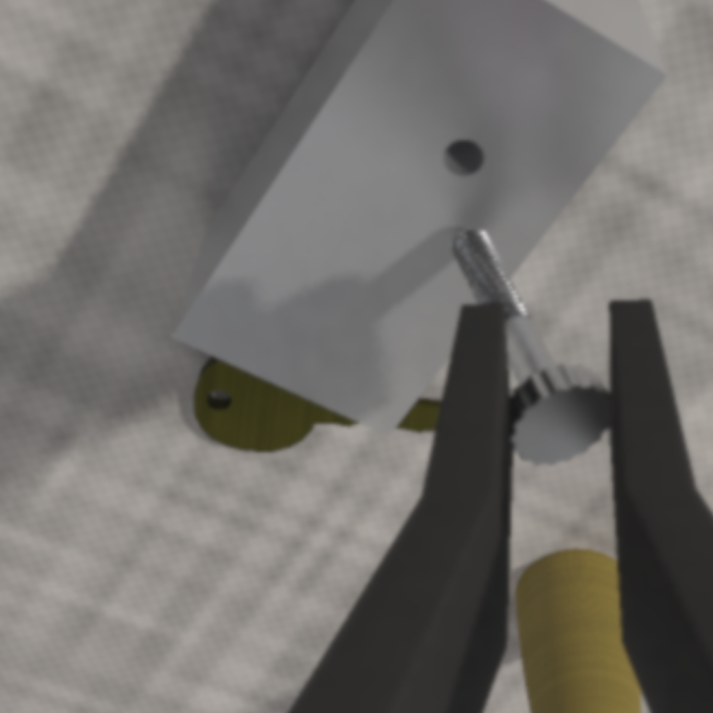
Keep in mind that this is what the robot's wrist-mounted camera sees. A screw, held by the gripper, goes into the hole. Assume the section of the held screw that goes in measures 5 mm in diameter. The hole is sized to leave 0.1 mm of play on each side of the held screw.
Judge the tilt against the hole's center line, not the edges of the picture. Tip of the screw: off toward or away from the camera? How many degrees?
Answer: Toward, 8°
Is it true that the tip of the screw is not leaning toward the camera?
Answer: No
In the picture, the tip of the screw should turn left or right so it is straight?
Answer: right
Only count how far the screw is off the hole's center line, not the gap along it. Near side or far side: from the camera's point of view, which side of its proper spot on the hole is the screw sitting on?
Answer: Far side
